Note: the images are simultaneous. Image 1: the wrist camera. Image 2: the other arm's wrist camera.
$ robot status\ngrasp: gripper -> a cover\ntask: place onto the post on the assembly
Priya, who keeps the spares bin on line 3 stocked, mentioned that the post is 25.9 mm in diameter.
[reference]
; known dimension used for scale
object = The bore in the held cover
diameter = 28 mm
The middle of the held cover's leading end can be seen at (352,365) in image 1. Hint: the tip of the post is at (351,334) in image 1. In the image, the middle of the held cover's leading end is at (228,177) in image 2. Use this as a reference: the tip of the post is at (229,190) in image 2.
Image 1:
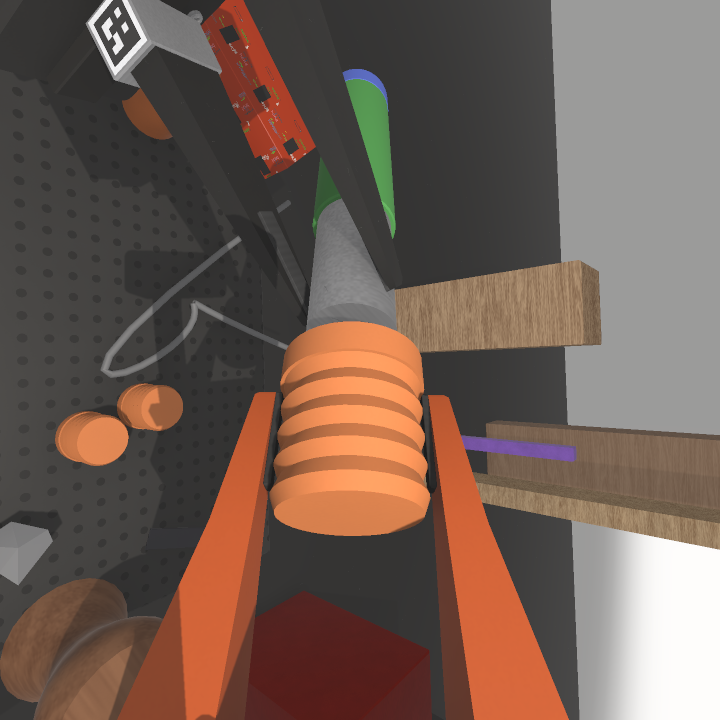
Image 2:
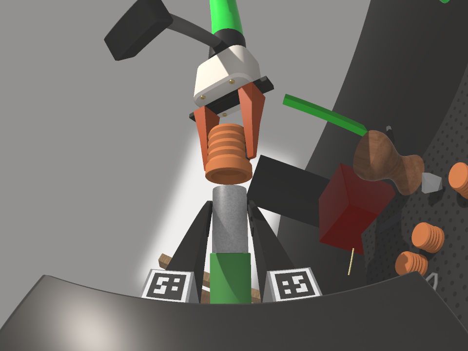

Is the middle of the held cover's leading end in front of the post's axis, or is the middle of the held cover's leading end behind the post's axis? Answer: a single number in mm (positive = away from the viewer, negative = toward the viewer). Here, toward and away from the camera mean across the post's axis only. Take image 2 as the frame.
0.3
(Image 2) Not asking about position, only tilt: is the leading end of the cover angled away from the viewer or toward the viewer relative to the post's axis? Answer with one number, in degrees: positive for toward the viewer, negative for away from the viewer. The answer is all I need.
0
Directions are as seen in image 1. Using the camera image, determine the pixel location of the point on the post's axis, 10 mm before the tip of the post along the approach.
(350,362)
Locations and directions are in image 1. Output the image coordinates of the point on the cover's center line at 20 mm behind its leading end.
(351,432)
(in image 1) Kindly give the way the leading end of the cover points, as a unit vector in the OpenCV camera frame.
[0.01, -0.80, 0.60]
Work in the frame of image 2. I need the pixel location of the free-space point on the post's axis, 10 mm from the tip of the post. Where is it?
(229,178)
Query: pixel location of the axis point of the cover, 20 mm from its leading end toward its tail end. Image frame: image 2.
(228,154)
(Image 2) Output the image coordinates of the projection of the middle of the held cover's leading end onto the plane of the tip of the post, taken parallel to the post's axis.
(229,190)
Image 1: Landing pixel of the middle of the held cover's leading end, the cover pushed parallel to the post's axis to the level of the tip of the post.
(353,334)
